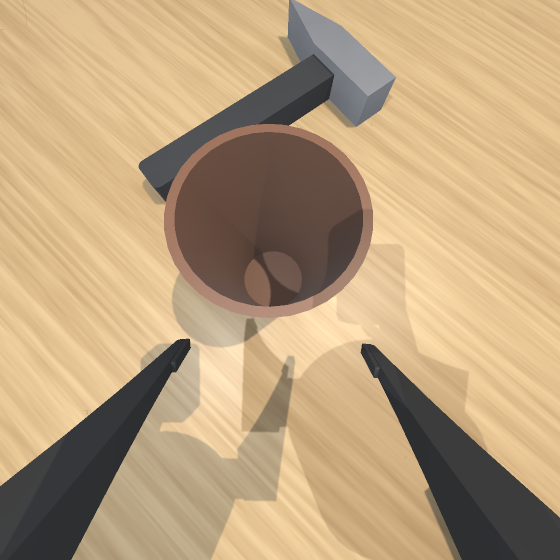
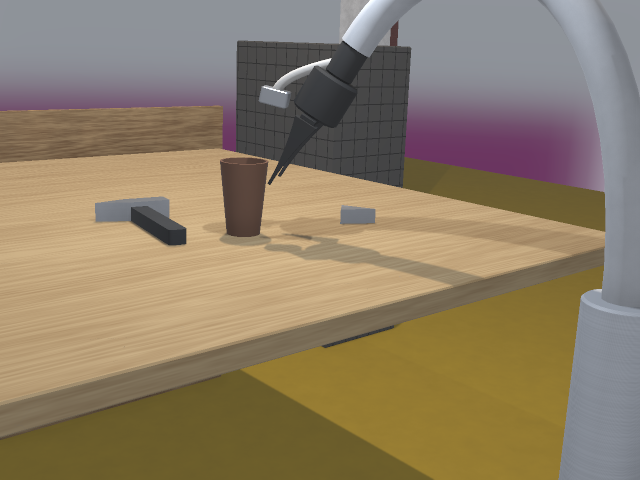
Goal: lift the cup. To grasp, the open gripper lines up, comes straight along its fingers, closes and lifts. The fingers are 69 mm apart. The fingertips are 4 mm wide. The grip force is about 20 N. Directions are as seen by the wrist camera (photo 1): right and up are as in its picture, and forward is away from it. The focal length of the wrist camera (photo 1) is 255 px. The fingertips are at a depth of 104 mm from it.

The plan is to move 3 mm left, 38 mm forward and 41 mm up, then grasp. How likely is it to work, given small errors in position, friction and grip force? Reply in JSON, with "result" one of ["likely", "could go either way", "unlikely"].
{"result": "likely"}

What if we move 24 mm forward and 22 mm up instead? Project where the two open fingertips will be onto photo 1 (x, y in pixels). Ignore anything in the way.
(207, 287) and (345, 291)

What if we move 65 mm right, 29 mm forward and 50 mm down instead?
(335, 426) and (468, 430)
